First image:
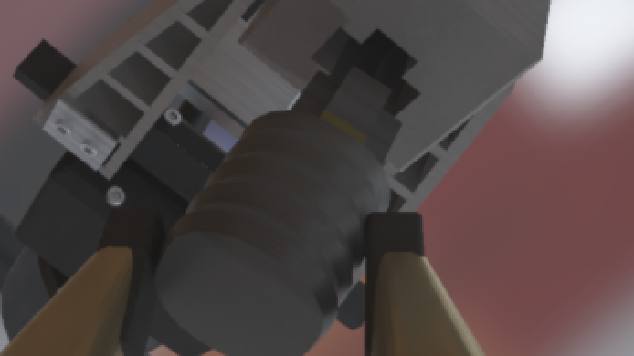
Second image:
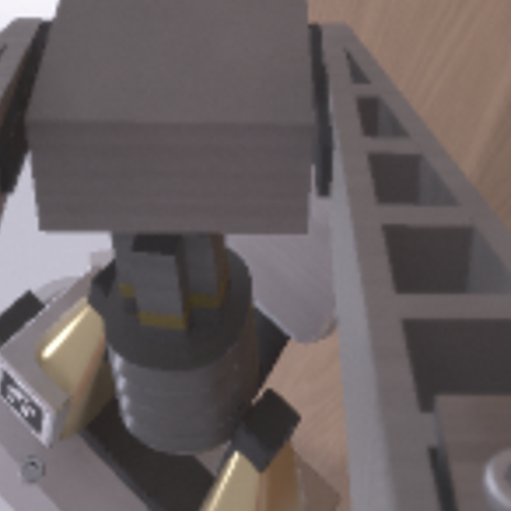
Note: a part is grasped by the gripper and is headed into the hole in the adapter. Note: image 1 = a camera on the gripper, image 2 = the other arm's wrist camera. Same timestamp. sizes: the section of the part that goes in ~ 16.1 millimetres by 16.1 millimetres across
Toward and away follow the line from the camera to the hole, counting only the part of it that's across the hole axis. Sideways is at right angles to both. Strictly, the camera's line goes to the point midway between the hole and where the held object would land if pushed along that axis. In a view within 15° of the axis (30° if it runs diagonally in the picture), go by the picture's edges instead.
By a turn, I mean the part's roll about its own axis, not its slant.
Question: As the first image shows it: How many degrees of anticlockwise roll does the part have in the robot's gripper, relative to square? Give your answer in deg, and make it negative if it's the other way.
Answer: -28

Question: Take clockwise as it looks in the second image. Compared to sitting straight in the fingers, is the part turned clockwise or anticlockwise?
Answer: anticlockwise
